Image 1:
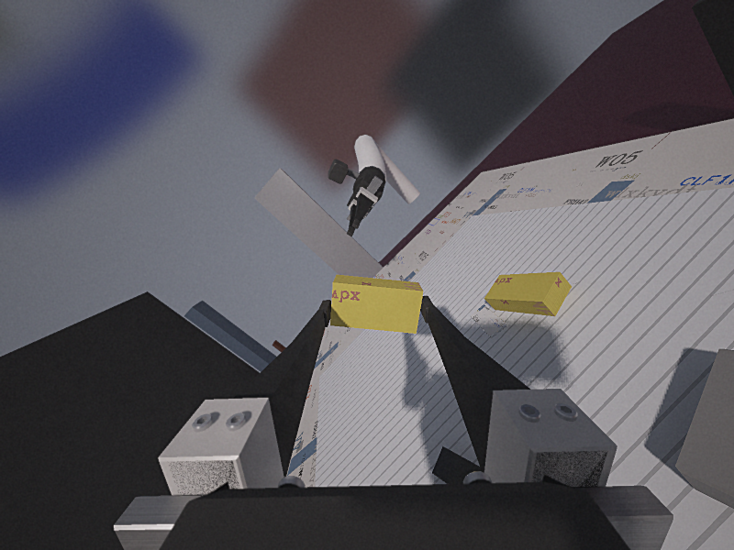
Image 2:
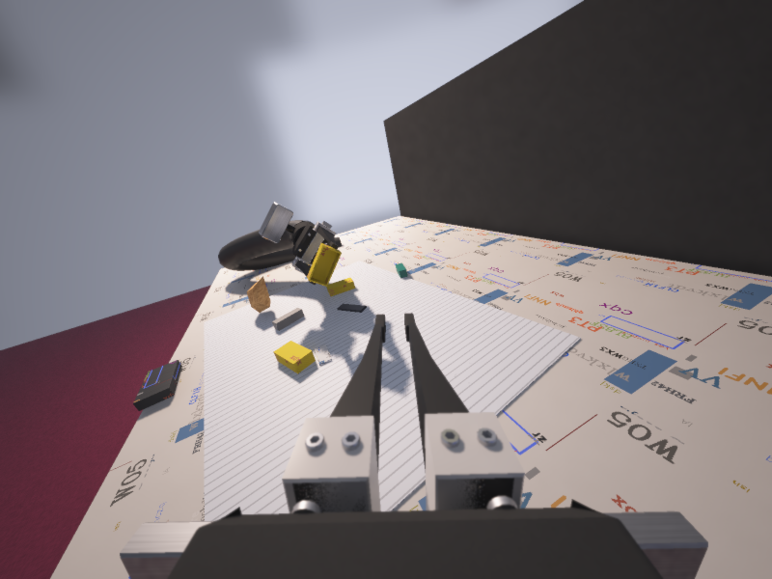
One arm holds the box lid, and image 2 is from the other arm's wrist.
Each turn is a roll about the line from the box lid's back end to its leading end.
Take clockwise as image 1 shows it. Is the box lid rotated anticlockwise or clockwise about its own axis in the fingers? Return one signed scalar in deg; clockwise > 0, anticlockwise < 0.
8

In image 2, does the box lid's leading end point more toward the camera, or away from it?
Toward
